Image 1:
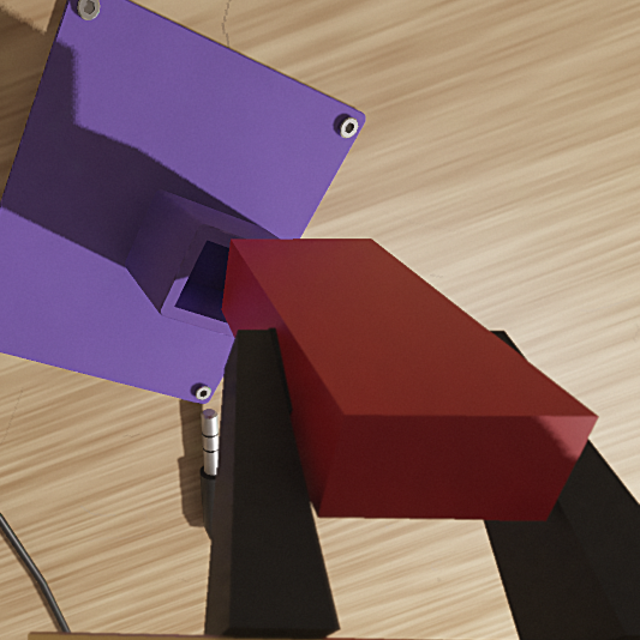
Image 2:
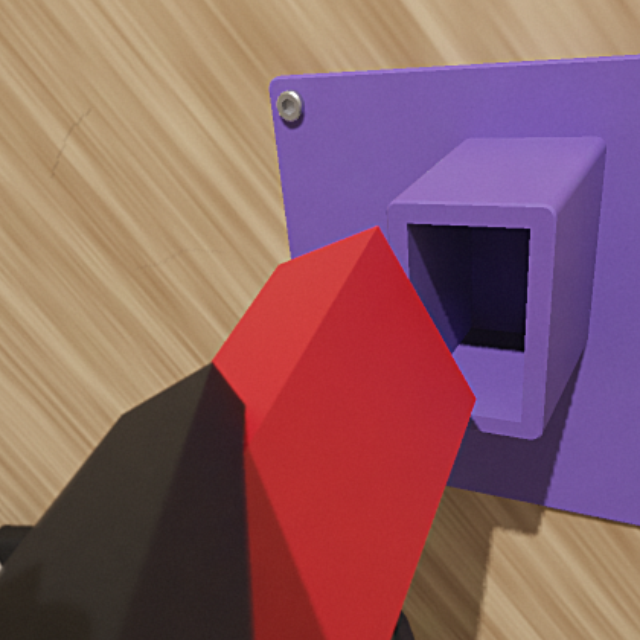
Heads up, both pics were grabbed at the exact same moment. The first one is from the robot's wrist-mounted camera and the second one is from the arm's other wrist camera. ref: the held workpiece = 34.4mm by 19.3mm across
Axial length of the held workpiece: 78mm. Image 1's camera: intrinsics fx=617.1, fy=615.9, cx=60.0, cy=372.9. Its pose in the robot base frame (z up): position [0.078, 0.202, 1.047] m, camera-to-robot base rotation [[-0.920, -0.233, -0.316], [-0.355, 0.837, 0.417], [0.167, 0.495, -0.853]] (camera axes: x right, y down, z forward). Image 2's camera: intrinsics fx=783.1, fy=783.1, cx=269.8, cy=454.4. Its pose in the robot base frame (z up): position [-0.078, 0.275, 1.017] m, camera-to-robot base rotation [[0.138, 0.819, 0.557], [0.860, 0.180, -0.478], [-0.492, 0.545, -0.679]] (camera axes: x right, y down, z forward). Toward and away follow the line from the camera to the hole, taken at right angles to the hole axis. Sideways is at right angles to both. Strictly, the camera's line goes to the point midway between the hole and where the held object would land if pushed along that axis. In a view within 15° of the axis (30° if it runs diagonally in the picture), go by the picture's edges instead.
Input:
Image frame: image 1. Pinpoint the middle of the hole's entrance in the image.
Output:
(243, 292)
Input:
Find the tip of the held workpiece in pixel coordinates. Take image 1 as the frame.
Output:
(293, 275)
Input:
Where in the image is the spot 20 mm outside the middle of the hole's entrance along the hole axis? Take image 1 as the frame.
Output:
(277, 322)
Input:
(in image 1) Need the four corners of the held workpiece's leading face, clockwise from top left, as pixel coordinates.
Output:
(230, 239), (371, 238), (353, 310), (221, 310)
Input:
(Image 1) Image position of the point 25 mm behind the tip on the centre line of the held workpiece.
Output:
(327, 316)
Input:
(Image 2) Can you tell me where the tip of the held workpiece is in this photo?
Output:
(378, 332)
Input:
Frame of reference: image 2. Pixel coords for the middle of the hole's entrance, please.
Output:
(466, 326)
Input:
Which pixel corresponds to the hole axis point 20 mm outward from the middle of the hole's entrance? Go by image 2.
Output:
(424, 383)
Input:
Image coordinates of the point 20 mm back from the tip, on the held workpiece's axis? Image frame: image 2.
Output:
(337, 414)
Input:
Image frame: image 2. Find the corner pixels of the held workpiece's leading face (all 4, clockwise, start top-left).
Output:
(278, 264), (378, 225), (476, 398), (379, 418)
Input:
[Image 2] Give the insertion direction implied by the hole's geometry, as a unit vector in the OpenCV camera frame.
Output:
[0.49, -0.54, 0.68]
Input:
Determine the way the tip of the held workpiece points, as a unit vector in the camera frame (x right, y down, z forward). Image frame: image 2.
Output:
[0.39, -0.70, 0.60]
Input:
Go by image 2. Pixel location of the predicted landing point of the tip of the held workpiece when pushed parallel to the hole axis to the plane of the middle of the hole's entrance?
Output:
(405, 303)
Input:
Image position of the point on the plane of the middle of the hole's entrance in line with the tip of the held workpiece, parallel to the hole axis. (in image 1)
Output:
(272, 260)
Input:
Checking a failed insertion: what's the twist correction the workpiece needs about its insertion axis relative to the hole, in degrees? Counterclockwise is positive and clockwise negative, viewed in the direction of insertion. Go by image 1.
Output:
-21.9°
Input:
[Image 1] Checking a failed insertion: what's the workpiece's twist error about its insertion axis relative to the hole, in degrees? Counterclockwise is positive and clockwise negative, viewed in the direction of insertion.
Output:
21.9°
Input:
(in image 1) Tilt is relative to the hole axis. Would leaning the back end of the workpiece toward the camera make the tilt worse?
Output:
Yes
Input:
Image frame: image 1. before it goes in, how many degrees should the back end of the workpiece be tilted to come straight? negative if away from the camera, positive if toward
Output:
-9.2°
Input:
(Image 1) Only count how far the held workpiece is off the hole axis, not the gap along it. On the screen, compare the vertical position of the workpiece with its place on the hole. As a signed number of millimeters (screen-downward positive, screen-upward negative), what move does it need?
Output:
+11 mm
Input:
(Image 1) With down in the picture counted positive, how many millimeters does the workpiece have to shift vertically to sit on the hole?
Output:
11 mm
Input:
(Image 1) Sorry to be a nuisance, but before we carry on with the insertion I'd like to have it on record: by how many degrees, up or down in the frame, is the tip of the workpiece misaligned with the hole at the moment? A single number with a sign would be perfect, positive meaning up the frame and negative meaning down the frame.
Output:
+7.1°
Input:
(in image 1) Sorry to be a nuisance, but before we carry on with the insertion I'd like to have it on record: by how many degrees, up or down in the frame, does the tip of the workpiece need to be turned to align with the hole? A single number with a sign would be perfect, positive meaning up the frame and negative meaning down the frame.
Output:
-7.1°
